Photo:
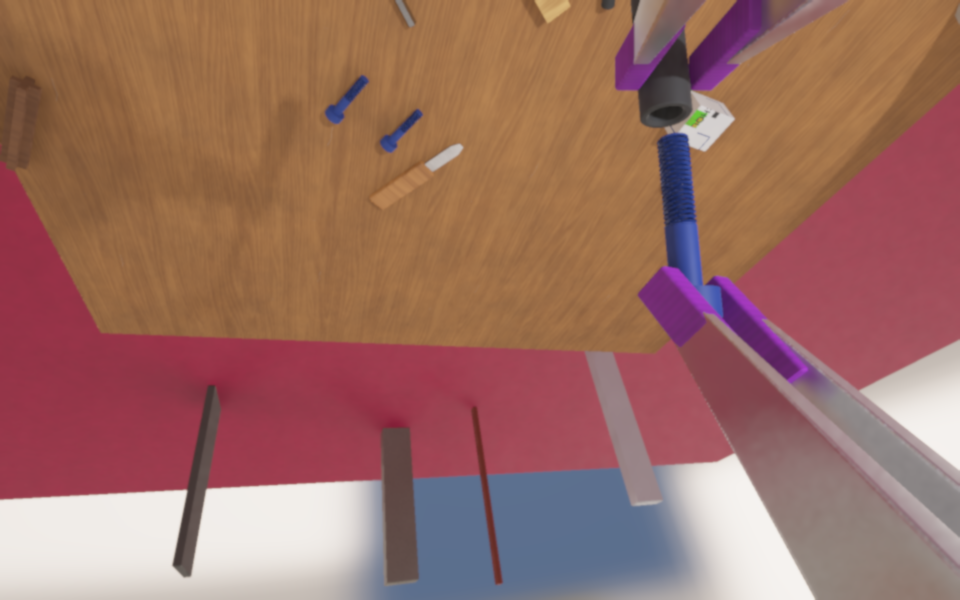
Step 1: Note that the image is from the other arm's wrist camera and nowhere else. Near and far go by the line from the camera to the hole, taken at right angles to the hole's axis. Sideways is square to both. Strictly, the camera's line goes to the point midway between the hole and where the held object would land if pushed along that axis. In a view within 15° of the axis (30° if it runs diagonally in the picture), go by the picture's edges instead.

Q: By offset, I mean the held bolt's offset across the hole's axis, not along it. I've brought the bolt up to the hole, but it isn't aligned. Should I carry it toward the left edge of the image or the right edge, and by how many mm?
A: The left edge, 1 mm

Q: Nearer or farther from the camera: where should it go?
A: farther
